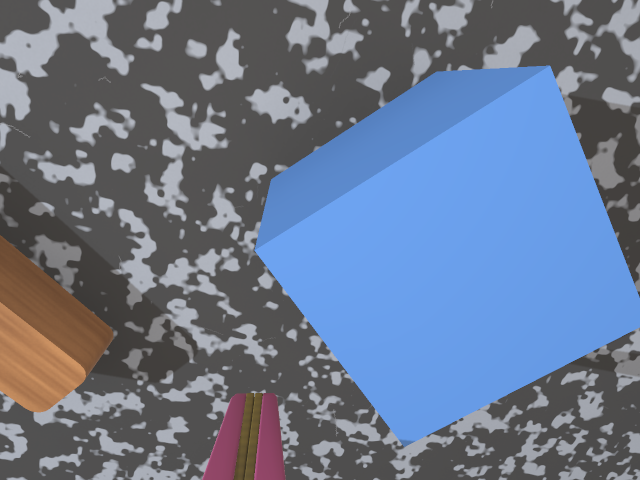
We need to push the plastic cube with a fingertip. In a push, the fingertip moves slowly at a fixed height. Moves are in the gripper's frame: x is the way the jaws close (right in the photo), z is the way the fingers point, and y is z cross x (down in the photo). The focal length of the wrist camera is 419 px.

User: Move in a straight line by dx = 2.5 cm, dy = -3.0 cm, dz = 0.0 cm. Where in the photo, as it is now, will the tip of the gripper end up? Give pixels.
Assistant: (358, 291)

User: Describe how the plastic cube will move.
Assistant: It slides, and turns clockwise by about 10° (seen from above).
